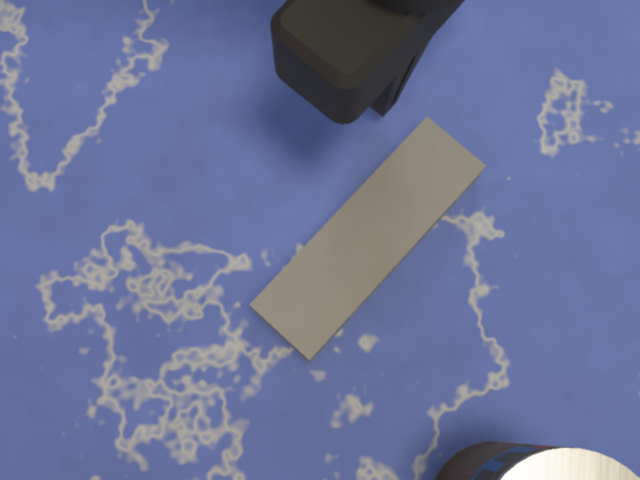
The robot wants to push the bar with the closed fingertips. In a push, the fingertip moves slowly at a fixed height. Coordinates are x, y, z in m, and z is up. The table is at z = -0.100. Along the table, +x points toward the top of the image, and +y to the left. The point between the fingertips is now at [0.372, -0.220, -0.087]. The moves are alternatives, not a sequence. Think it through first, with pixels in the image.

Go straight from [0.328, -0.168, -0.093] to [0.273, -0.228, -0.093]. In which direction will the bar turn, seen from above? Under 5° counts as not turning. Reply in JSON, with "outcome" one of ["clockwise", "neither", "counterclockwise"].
Center of mass: [369, 238]
Path: [282, 185] to [398, 288]
Looking along the push, its line passes 0.009 m right of the center of mass.
Pushing on the right turns it counterclockwise.
Answer: {"outcome": "counterclockwise"}

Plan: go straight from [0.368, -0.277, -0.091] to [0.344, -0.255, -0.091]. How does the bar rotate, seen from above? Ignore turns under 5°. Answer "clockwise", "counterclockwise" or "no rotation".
Center of mass: [369, 238]
Path: [484, 113] to [445, 155]
The line of the push goes through the center of mass.
That leaves almost no lever to turn it.
Answer: no rotation
